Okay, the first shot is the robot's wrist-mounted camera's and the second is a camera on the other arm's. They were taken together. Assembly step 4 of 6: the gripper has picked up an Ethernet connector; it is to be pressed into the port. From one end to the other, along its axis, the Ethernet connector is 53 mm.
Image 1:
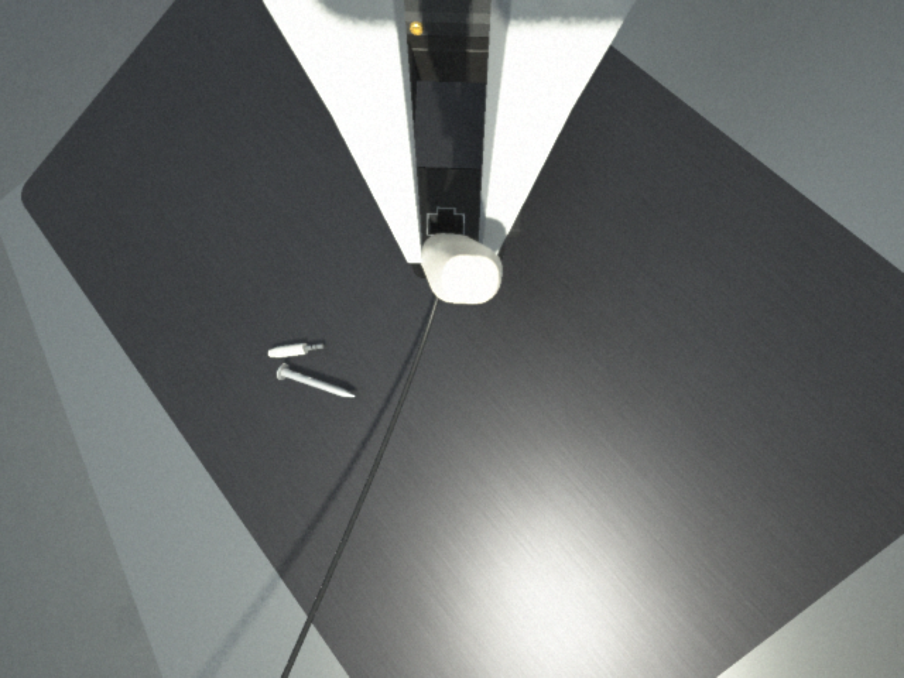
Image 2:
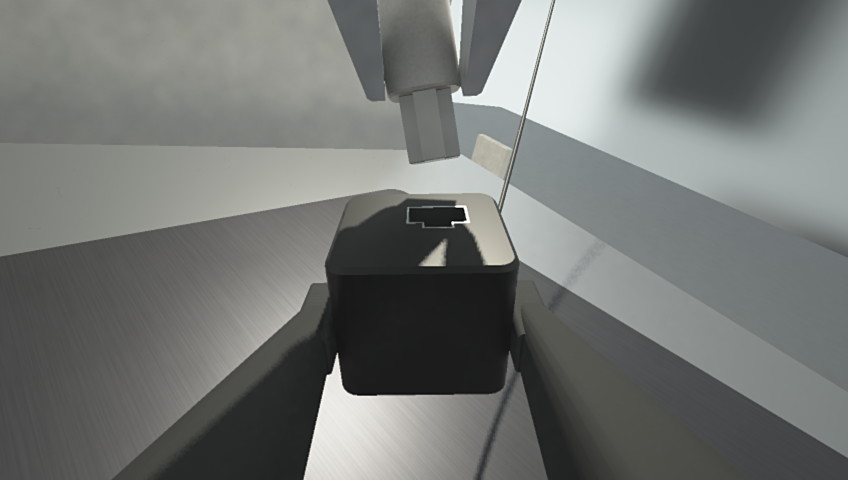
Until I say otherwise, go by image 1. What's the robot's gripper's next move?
Tilt the Ethernet connector's rear end 6° to the left and 23° further from the camera, pivoting on its leading end. Move the Ethernet connector 1 mm to the right and 12 mm further from the camera. Then slide it straight in.
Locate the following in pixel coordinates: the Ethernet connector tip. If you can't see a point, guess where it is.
[444, 251]
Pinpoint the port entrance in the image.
[445, 224]
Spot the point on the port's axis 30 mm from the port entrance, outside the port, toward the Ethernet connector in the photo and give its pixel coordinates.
[443, 188]
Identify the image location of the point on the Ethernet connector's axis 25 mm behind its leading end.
[453, 261]
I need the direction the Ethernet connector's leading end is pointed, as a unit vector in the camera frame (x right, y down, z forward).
[-0.12, -0.30, 0.94]
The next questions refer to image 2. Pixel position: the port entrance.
[437, 214]
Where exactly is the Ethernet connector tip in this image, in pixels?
[435, 160]
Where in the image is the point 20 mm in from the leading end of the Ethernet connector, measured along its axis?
[421, 71]
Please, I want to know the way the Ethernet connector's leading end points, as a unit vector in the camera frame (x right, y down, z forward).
[0.16, 0.98, 0.11]
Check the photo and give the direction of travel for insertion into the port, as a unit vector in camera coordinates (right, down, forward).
[0.02, 0.88, 0.48]
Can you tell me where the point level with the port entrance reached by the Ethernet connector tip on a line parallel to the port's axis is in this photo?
[435, 193]
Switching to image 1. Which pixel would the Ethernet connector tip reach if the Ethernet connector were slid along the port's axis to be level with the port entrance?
[444, 257]
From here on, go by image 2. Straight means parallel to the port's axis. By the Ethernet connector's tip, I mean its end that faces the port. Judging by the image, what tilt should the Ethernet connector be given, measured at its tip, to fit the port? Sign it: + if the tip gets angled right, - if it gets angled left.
-9°
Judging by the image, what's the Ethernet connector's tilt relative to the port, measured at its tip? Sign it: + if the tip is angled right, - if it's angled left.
9°
